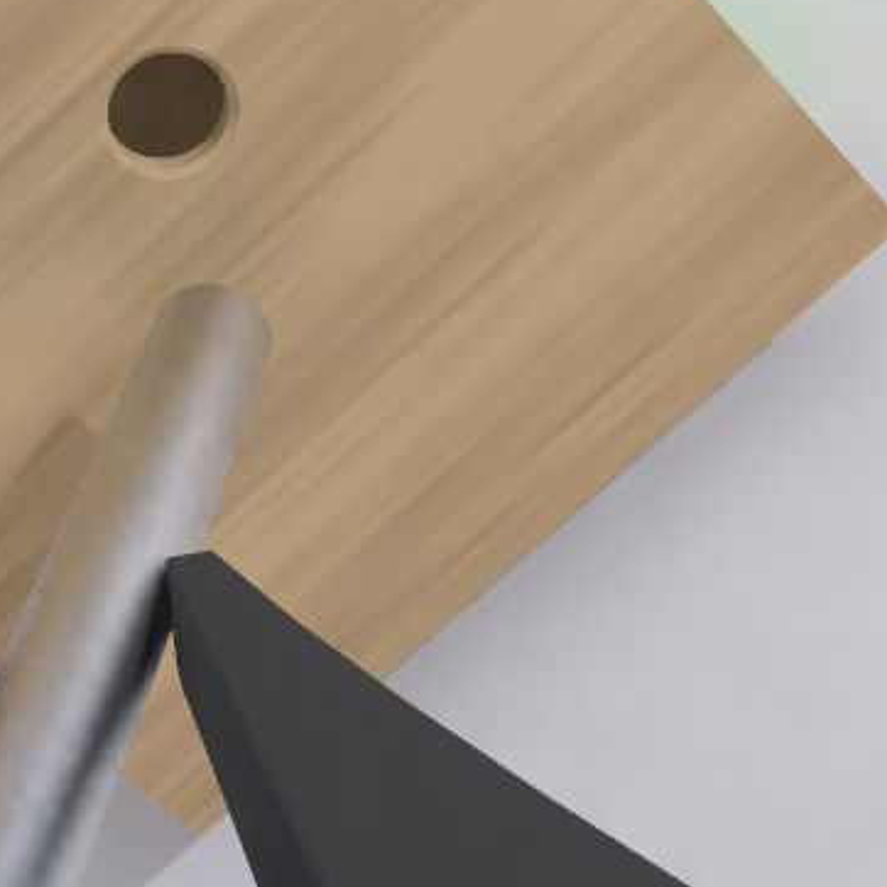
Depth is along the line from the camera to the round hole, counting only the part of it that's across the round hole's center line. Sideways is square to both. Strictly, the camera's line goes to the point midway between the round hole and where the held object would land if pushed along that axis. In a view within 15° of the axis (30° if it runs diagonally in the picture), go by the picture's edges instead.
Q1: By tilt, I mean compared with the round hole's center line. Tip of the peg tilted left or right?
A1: Right
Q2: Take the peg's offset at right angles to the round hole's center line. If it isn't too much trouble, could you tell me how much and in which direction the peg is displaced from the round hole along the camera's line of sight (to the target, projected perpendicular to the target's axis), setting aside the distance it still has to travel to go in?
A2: 14 mm away from the camera
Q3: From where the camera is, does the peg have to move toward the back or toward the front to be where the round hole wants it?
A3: front
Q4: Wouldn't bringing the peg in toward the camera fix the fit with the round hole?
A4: Yes
